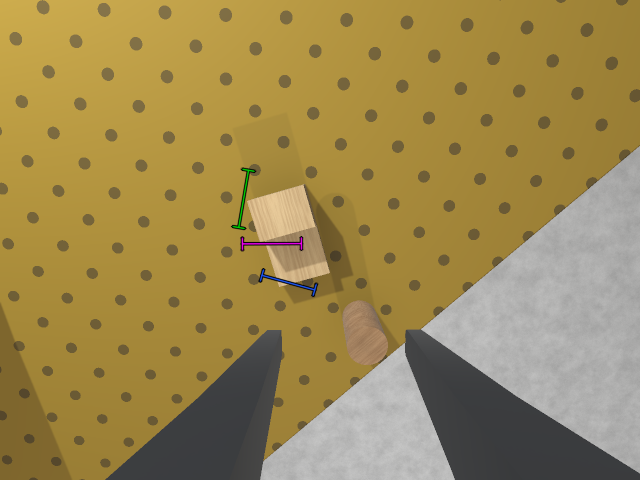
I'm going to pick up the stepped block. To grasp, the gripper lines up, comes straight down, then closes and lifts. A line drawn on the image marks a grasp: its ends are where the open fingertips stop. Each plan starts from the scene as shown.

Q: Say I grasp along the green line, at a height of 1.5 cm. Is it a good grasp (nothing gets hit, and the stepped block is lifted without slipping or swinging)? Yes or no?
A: No

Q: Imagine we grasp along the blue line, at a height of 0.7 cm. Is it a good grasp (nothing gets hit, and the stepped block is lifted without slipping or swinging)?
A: No.

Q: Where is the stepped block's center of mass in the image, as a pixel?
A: [288, 226]
